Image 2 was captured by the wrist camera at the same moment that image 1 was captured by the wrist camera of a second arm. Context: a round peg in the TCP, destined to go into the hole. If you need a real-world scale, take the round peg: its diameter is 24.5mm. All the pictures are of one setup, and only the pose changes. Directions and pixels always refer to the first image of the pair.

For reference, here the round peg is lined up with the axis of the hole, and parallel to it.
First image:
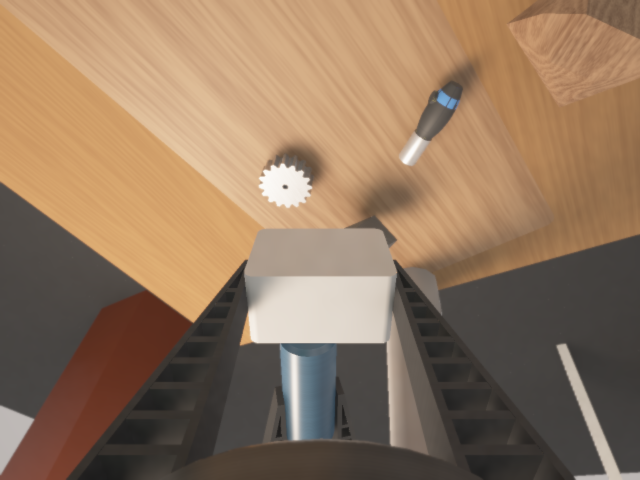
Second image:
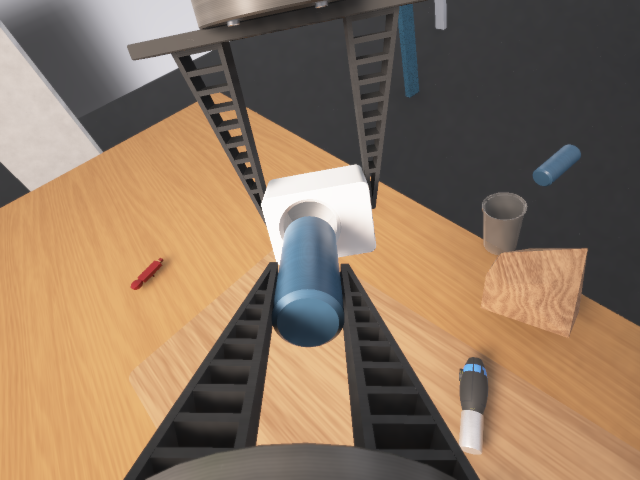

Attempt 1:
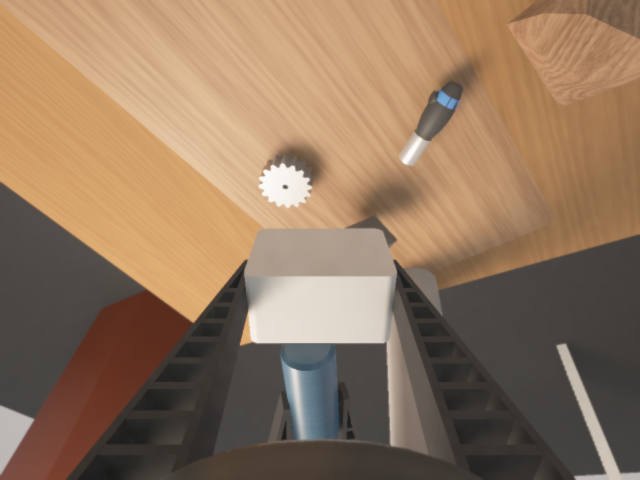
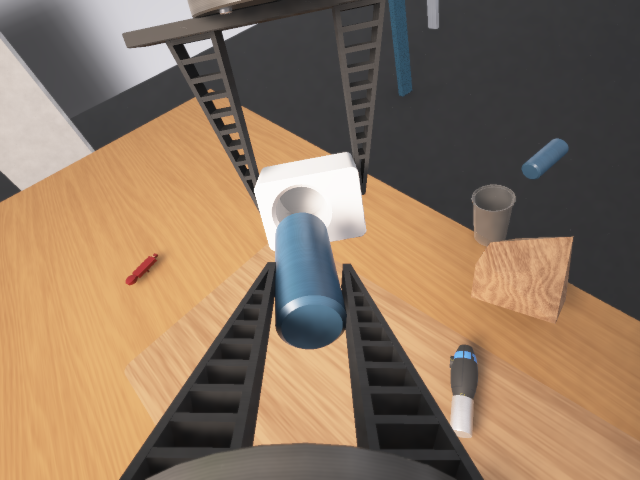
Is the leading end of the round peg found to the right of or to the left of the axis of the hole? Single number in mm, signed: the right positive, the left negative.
-0.4
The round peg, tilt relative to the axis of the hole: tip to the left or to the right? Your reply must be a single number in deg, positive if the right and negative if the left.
-4
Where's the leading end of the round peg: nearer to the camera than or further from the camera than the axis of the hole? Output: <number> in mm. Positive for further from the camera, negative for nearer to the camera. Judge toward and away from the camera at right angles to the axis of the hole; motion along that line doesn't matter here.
2.0
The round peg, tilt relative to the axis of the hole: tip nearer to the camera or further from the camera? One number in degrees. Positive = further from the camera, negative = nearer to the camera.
-5
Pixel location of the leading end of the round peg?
(307, 345)
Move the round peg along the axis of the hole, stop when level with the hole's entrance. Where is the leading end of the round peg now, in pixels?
(306, 309)

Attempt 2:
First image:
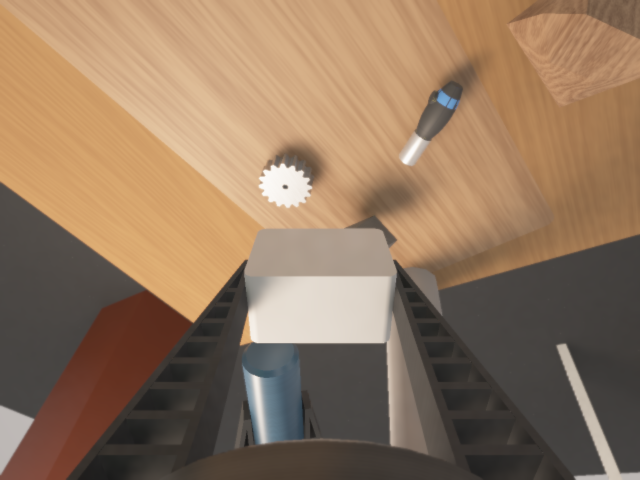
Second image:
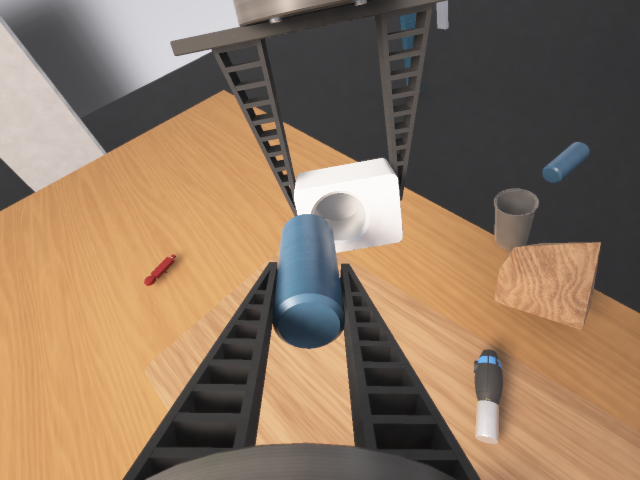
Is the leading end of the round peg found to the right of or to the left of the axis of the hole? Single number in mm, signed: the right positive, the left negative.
-16.5
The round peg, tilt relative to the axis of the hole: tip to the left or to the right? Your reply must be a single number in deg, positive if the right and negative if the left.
-1
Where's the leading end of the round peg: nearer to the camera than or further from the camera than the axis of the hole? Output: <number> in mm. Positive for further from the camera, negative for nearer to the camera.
-1.4
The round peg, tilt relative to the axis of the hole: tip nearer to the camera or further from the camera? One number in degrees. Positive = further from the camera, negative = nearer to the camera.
-3
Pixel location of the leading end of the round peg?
(270, 351)
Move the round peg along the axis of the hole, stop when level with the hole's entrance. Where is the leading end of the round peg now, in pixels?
(267, 316)

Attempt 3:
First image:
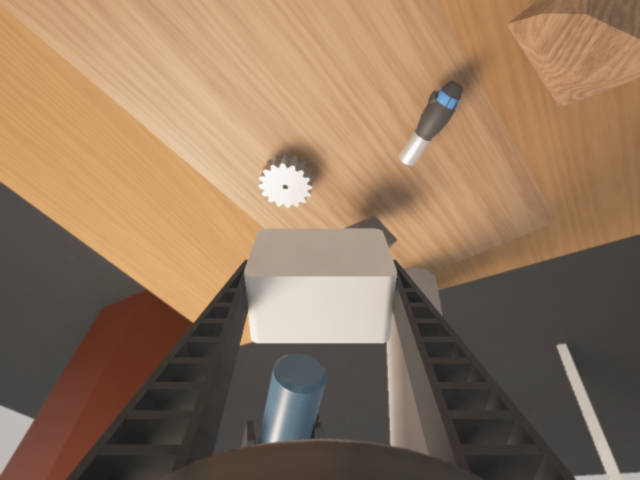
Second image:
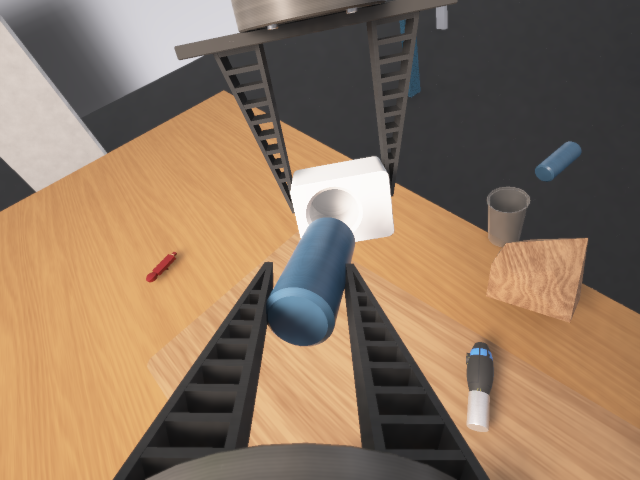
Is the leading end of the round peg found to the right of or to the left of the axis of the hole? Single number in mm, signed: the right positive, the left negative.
-3.5
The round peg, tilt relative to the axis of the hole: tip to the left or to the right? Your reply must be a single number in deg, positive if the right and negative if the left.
12
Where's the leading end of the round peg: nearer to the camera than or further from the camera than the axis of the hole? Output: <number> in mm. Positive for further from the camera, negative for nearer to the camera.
-0.7
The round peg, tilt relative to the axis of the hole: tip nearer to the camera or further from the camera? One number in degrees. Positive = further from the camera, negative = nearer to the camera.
2
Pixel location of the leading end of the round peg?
(301, 369)
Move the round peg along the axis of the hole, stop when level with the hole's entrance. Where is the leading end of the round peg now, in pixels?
(299, 313)

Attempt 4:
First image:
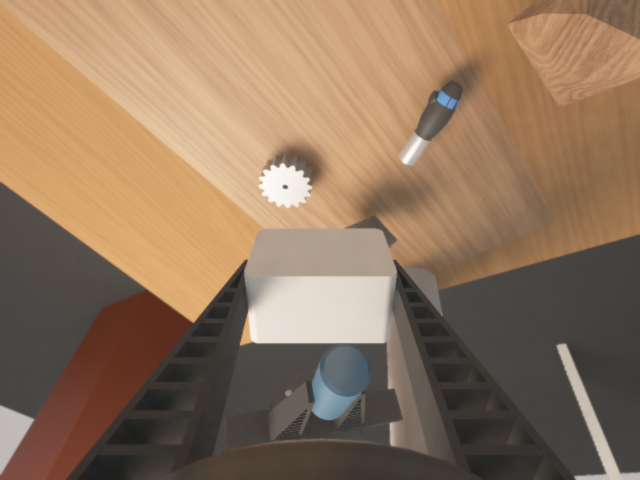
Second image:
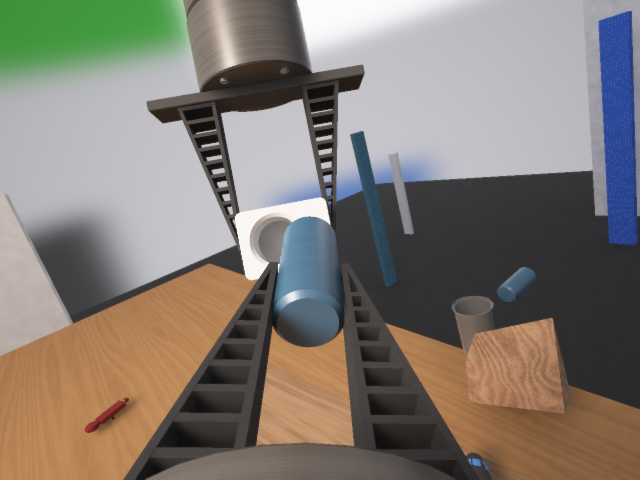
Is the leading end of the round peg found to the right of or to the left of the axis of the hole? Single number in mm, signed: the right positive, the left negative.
17.2
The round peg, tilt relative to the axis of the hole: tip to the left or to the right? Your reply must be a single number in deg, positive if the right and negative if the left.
8
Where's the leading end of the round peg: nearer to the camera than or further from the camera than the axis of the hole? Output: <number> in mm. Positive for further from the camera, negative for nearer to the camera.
4.4
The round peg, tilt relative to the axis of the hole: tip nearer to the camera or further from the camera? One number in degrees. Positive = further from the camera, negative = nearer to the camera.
-29
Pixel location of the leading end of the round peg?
(346, 368)
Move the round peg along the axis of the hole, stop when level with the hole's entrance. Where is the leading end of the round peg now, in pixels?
(348, 306)
